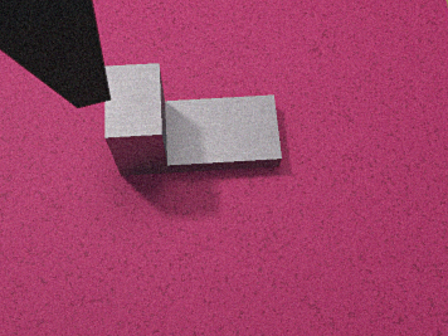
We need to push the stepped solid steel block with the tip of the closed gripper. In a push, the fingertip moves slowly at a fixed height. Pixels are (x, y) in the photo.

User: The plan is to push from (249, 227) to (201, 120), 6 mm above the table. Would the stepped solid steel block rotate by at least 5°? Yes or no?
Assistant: Yes
